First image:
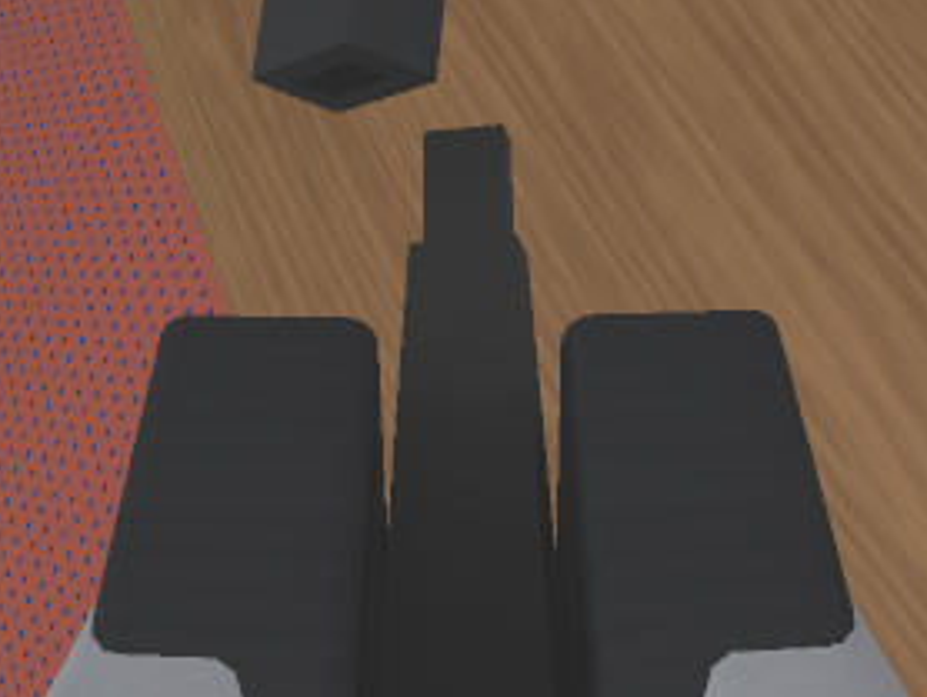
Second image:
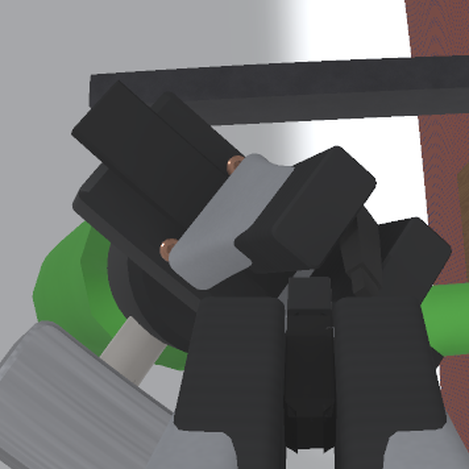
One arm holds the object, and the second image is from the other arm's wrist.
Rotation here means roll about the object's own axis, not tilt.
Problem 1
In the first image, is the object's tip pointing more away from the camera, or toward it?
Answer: away
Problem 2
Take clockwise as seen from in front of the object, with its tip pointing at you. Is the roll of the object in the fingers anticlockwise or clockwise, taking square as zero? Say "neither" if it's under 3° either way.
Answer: clockwise
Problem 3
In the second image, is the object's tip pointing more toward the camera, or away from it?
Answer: toward
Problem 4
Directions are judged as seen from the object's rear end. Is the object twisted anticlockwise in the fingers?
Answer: yes
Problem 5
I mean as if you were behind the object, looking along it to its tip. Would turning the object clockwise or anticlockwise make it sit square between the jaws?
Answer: clockwise
